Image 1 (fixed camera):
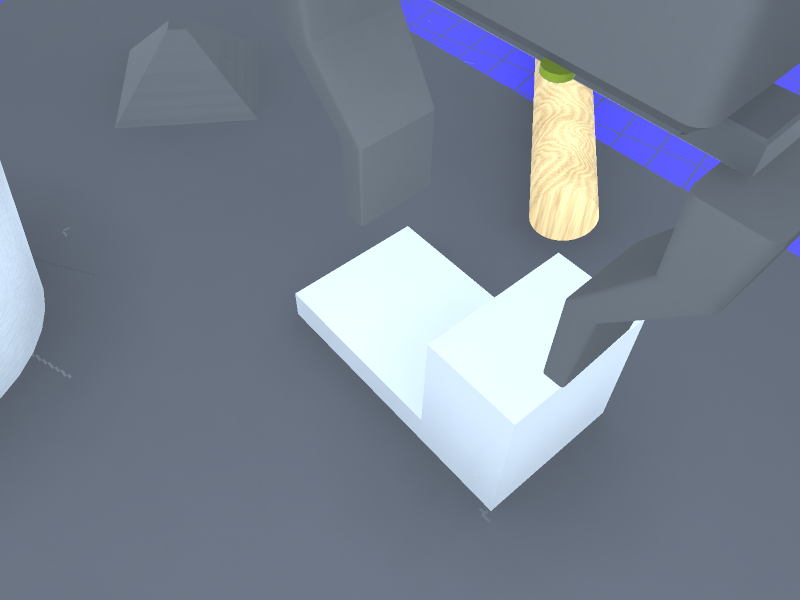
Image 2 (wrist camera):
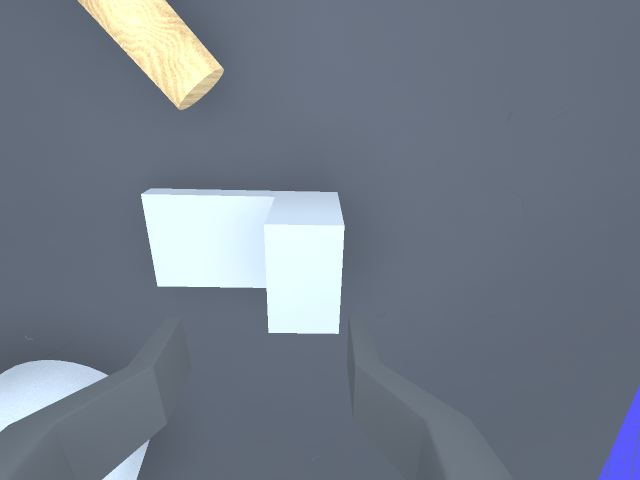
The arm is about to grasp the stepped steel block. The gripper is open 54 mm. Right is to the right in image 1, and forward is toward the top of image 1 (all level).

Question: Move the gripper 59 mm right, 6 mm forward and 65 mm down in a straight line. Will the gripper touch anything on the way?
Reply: Yes
